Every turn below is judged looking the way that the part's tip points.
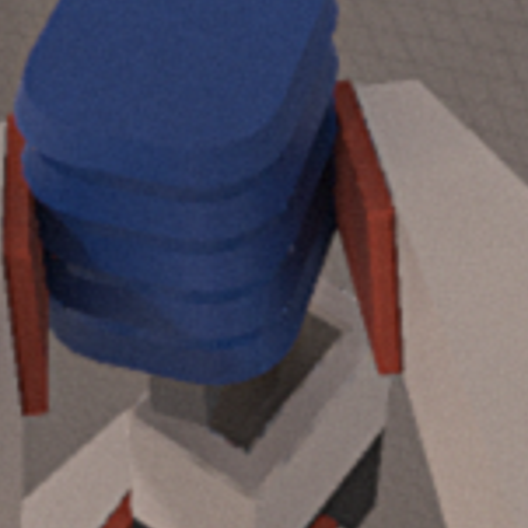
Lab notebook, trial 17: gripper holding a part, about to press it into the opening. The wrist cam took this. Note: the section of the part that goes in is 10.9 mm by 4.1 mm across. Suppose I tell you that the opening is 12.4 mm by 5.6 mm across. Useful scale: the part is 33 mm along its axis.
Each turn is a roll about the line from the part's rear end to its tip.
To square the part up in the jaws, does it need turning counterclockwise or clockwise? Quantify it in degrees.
counterclockwise, 23°
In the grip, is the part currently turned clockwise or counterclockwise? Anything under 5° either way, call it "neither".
clockwise
